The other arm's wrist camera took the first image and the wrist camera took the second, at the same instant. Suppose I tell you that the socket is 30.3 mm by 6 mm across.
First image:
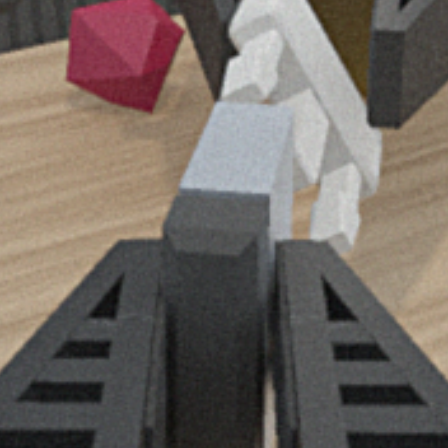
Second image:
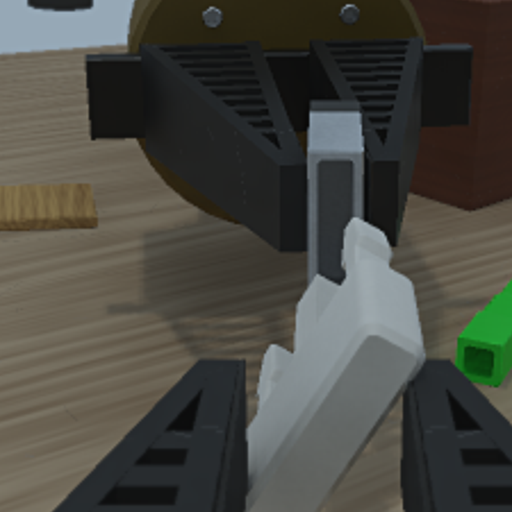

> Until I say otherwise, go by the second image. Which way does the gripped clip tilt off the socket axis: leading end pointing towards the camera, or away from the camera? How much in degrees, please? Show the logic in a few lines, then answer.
Leading end at [323, 297]
30 mm back along its center line: [322, 396]
If it were straight, that would be at [322, 396]
The difference has a component of 0.0 px towards the camera
At about 7.09 px/mm, that's 0.0 / 7.09 = 0.0 mm
Its rear end leans asin(0.0 / 30) = 0° that way
Final answer: 0°

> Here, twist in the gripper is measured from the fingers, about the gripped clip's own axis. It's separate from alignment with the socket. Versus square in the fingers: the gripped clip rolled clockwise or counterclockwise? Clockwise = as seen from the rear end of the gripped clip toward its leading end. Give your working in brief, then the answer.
Across its leading end, its midline runs from [307, 288] to [339, 305]
Square in the fingers, that would run from [304, 297] to [341, 297]
So it's rolled about 30° clockwise
Final answer: Clockwise

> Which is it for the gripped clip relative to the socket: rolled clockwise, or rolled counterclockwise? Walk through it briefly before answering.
Across its leading end, its midline runs from [307, 288] to [339, 305]
Matched to the socket, that would run from [304, 297] to [341, 297]
So it's rolled about 30° clockwise
Final answer: Clockwise
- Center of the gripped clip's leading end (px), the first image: [287, 174]
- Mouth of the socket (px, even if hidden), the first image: [254, 233]
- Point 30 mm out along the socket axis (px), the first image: [282, 136]
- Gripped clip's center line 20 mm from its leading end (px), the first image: [301, 118]
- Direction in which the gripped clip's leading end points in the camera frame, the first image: [-0.16, 0.32, -0.93]
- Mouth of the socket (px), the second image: [335, 247]
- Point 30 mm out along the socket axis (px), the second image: [336, 327]
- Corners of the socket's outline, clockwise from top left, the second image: [317, 159], [354, 159], [352, 330], [317, 330]
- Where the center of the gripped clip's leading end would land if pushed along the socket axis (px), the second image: [323, 250]
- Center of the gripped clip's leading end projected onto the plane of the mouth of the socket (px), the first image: [270, 238]
